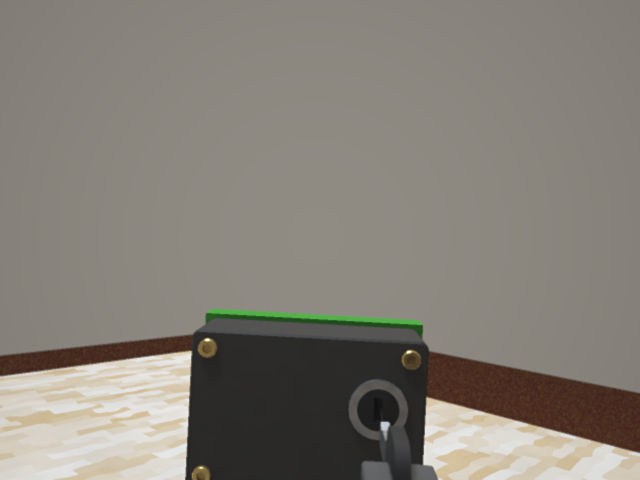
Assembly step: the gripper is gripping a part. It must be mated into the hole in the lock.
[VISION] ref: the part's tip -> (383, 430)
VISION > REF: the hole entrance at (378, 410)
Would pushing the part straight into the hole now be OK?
Yes. It's lined up and straight, so slide it straight in.
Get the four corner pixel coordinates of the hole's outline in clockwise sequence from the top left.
(374, 397), (383, 398), (382, 423), (373, 422)
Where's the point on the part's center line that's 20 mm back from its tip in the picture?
(390, 457)
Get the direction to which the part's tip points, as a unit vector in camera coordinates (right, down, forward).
[0.04, 0.00, 1.00]
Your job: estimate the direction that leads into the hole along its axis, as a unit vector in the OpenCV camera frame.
[0.04, 0.00, 1.00]
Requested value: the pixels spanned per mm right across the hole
3.2
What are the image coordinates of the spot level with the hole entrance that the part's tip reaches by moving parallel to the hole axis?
(378, 409)
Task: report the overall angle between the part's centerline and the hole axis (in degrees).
0
